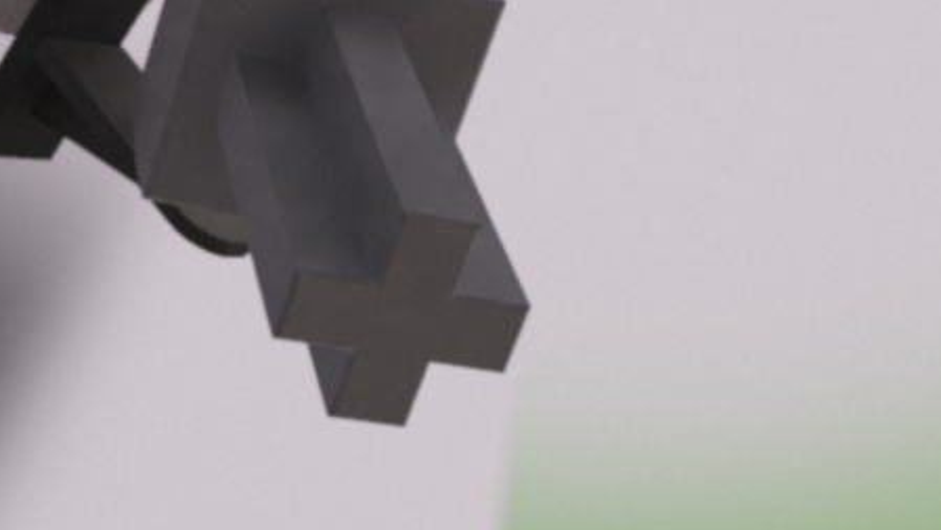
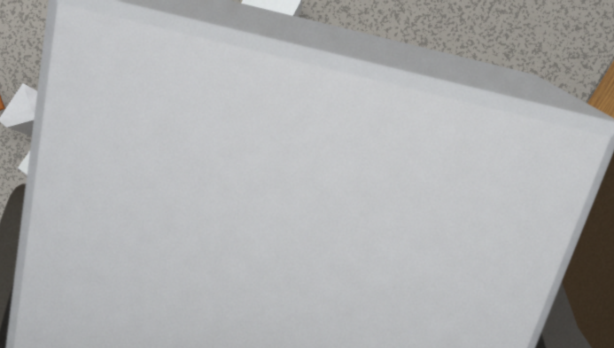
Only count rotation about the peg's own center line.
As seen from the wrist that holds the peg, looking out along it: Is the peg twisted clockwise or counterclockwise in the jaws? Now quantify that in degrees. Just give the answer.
Clockwise, 13 degrees
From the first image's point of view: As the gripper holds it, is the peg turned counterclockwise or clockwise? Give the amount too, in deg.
Counterclockwise, 13 degrees
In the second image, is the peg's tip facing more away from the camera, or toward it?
Away
